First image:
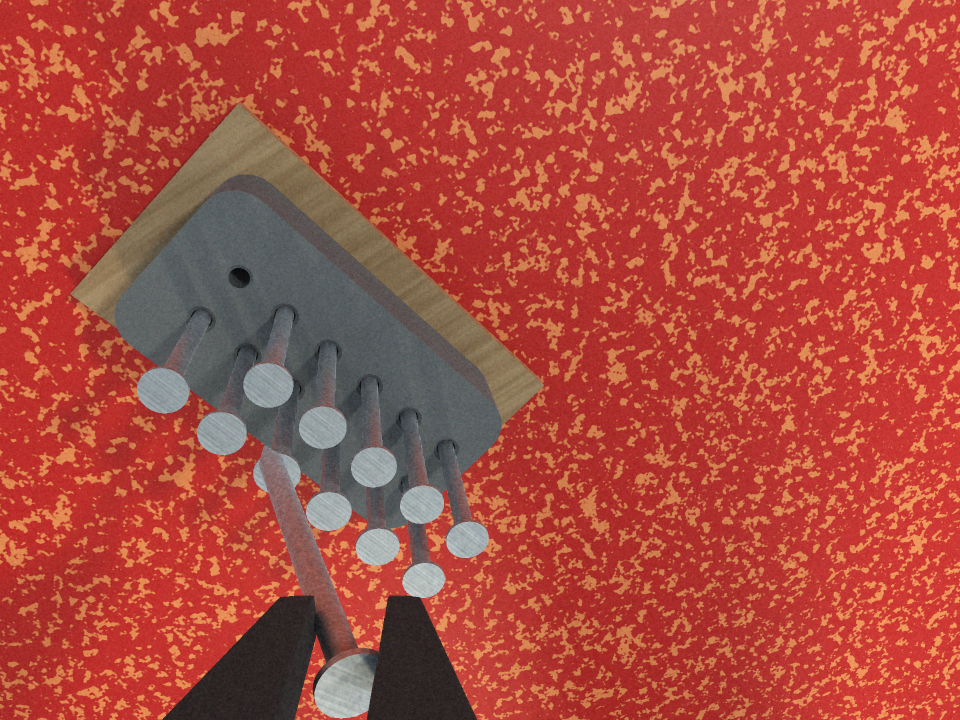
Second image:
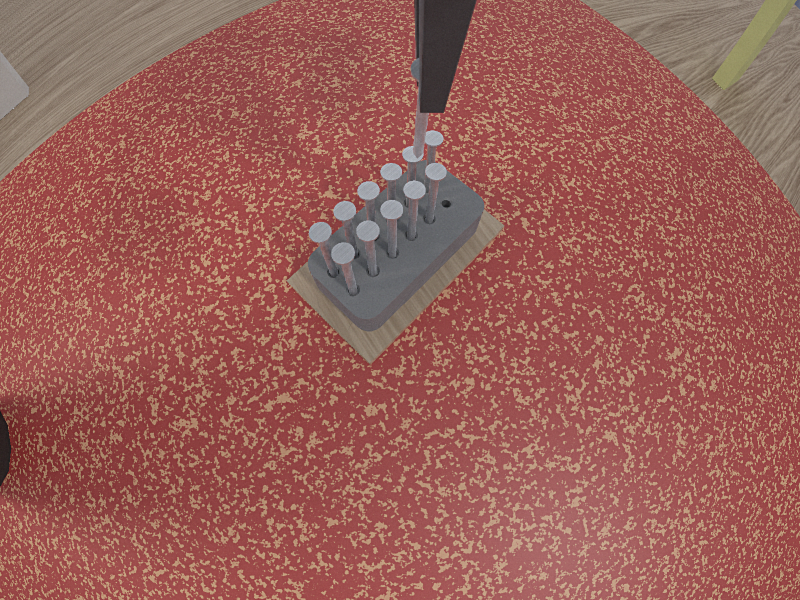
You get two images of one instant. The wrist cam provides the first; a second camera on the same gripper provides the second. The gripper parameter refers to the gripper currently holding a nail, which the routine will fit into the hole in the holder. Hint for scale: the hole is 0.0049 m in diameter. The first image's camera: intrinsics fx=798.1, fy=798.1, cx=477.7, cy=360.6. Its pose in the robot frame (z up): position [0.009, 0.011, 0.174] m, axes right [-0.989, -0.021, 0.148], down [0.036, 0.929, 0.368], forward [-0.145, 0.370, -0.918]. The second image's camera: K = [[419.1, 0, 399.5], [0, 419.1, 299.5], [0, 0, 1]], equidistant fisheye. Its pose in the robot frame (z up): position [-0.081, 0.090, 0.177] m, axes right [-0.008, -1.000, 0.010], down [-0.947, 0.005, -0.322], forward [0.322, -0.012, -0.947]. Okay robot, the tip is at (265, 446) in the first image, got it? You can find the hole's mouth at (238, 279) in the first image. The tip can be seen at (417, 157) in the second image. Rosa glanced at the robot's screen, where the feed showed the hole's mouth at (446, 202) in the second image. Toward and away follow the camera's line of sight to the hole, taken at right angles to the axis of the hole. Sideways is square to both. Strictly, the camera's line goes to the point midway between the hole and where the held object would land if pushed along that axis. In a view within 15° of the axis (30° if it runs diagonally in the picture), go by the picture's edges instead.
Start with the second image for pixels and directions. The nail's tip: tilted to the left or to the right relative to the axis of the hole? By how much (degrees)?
Left, 2 degrees
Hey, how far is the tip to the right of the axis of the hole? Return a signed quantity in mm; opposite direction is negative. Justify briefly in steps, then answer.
Tip at (417, 157), hole at (446, 202)
Gap along the axis ≈ 50.2 mm
Pushed straight in, it lands at (413, 217)
Its miss has a component of 30.9 px to the left
Scale that way ≈ 1.92 px/mm
Offset = 30.9 / 1.92 = 16.1 mm
So: -16.1
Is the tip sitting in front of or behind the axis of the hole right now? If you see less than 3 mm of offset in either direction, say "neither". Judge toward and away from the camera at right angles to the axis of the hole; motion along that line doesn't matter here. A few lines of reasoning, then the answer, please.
The second image: tip at (417, 157), hole at (446, 202)
The first image: tip at (265, 446), hole at (238, 279)
Let g be the gap along the axis, d the offset away from the second image's camera, and s the offset to the right in the second image
s ≈ -16.1 mm
In the second image it looks 16.1 mm out along the axis: 0.54 g + 0.84 d + 0.06 s = 16.1
In the first image it looks 16.5 mm across the axis (right is positive): -0.95 d - 0.32 s = 16.5
Solving: g = 50.2 mm, d = -11.9 mm
So: In front
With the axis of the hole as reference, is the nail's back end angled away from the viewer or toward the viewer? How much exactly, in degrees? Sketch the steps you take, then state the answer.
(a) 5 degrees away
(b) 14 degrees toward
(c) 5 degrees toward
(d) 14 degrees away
If it were straight, the nail would be seen about 38° from end-on
It's seen about 24° from end-on
Its back end leans 38 - 24 = 14° toward the viewer, so its tip points away from the viewer
So: b
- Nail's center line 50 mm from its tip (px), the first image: (328, 617)
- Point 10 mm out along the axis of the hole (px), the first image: (233, 291)
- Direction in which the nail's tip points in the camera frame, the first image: [-0.39, -0.35, 0.85]
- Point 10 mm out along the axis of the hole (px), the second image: (448, 192)
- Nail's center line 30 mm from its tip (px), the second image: (421, 123)
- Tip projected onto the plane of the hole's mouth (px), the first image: (285, 349)
